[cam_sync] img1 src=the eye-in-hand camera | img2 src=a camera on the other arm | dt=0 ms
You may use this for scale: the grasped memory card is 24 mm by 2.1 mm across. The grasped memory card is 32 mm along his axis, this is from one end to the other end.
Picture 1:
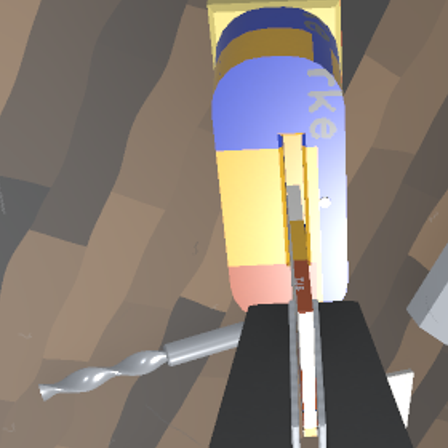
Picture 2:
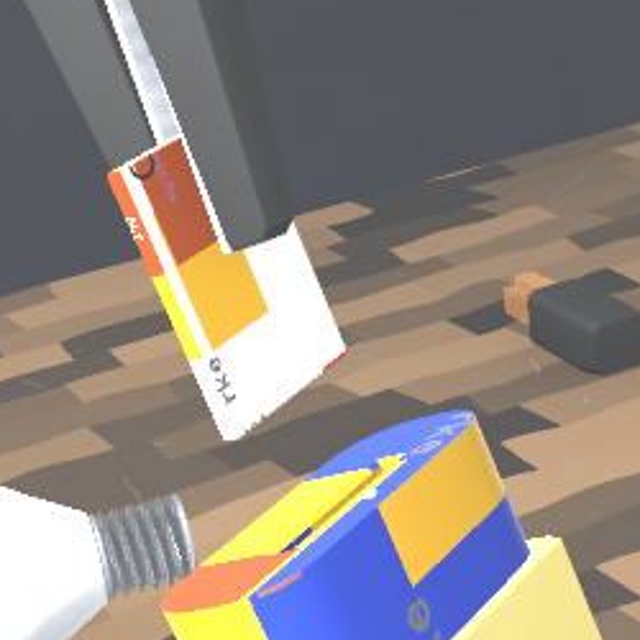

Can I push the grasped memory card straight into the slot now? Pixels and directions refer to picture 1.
Yes. It's lined up and straight, so push it straight in.
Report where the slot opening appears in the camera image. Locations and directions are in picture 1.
(295, 202)
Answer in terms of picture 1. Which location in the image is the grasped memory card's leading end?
(296, 247)
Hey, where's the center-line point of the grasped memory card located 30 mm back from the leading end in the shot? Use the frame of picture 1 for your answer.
(307, 368)
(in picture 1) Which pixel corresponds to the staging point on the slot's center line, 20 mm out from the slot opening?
(297, 269)
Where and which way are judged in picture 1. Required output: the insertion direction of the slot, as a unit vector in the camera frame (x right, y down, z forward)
[-0.05, -0.68, 0.73]
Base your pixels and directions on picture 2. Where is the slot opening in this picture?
(336, 502)
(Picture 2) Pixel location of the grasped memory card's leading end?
(288, 396)
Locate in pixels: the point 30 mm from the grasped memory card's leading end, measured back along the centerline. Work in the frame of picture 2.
(184, 153)
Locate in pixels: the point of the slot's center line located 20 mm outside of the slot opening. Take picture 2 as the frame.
(268, 349)
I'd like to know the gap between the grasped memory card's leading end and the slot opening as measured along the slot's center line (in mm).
14 mm
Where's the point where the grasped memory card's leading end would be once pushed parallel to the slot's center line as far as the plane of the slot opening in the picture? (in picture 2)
(335, 502)
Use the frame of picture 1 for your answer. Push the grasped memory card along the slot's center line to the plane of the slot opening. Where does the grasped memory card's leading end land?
(294, 202)
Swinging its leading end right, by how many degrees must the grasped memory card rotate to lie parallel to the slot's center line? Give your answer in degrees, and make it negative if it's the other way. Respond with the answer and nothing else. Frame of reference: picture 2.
1
